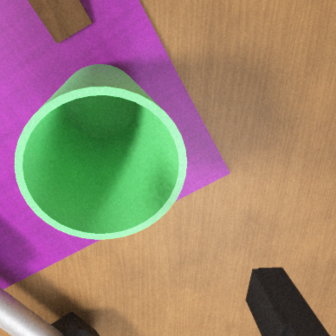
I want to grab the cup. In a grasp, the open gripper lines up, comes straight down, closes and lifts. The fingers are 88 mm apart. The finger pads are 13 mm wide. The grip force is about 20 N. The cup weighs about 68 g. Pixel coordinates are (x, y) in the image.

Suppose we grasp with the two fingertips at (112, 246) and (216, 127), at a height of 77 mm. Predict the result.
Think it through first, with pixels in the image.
Way in: clear.
The fingers overlap it by 20 mm from their tips.
They meet a corner or a slope.
That's too steep for friction to hold.
Answer: It slips out as the fingers close.
